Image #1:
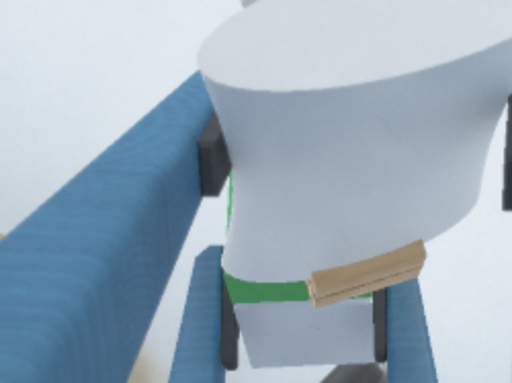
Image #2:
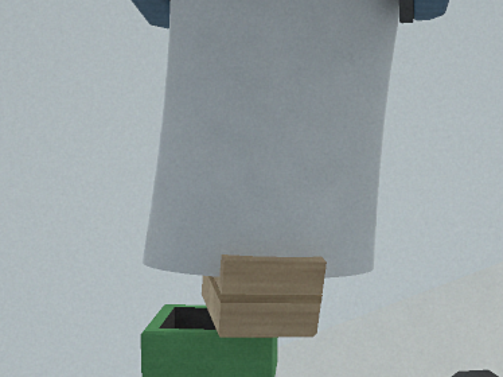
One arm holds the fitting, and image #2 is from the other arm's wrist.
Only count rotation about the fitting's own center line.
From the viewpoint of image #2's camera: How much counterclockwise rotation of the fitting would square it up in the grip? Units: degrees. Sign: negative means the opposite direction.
-23

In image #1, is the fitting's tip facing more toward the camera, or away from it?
away

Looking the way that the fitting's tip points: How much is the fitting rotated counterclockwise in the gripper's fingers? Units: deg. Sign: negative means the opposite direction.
23

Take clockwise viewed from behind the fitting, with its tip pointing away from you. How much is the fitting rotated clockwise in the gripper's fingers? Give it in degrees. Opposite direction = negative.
-23
